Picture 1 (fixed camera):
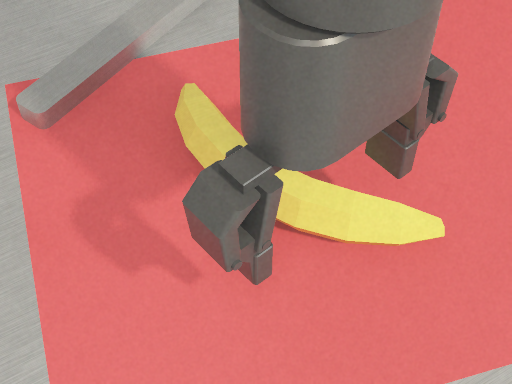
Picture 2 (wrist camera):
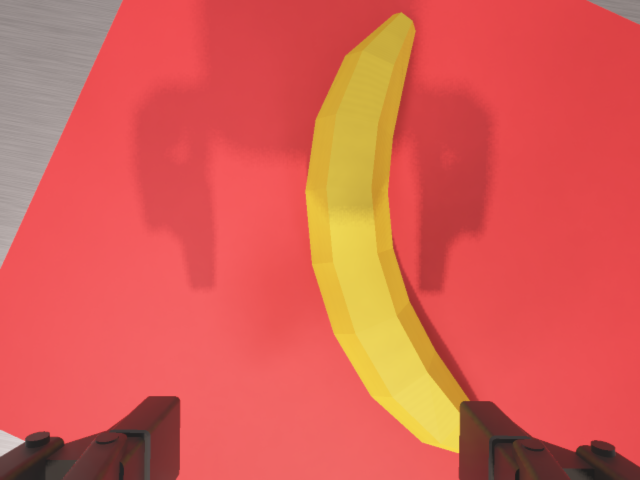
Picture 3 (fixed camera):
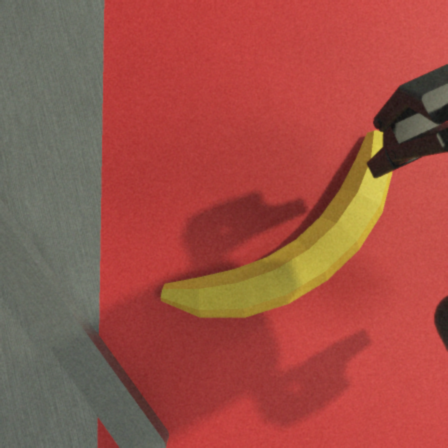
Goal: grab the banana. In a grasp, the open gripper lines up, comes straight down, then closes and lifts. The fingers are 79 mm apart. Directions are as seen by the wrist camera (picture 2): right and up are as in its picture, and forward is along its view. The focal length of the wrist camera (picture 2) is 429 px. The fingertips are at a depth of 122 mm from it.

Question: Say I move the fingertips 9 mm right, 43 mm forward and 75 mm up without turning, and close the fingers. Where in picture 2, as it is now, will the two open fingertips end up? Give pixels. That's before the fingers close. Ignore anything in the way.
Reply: (241, 190) and (446, 193)

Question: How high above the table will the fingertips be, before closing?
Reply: 10 mm

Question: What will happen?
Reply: It's held firmly, and lifts cleanly.
